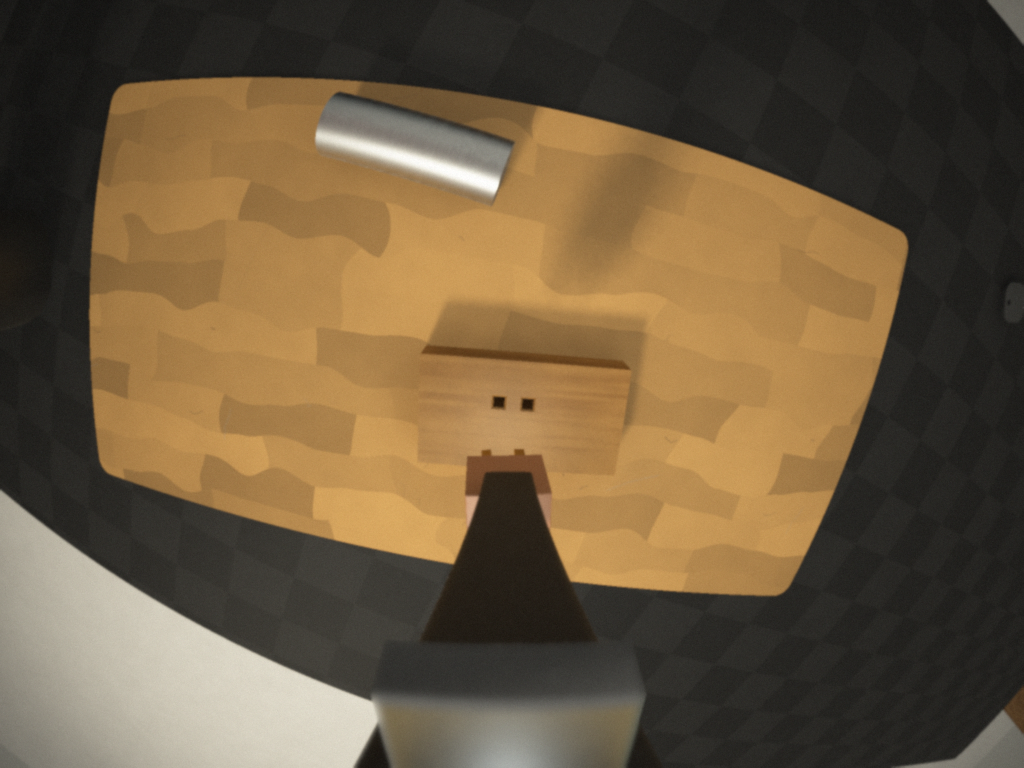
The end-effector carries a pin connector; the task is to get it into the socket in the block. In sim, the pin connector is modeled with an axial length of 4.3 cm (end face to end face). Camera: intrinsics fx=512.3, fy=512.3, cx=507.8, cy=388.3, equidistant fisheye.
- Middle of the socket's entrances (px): [513, 403]
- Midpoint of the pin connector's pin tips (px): [502, 453]
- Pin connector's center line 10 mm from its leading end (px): [503, 465]
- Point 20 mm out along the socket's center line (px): [514, 420]
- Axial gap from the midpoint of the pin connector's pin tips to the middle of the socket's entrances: 29 mm
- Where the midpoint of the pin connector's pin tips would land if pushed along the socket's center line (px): [502, 425]
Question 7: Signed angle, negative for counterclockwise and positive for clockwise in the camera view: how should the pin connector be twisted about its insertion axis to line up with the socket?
5°
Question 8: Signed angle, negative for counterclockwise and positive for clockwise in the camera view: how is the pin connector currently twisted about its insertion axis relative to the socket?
-5°
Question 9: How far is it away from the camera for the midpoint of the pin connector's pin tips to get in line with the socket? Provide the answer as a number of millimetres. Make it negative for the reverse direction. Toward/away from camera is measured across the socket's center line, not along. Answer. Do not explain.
-10
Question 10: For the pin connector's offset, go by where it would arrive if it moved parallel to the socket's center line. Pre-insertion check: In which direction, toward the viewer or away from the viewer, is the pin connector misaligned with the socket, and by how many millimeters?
Away from the viewer, 10 mm
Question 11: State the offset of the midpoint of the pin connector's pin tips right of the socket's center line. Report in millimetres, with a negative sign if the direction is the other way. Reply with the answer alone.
-5
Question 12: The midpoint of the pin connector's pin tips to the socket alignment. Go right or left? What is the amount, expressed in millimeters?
5 mm right
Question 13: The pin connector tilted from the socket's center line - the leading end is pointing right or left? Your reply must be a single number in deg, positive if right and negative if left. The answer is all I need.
-3
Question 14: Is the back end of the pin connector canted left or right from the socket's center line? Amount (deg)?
3 deg right
